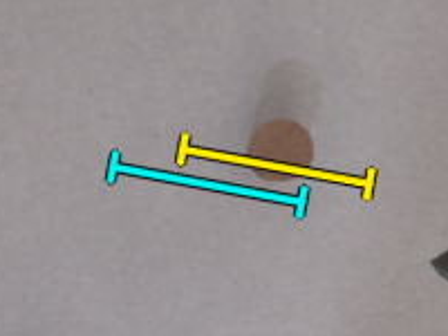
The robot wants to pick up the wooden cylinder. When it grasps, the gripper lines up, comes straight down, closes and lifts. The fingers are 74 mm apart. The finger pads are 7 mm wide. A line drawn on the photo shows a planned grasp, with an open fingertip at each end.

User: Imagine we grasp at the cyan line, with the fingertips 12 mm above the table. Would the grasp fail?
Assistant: Yes
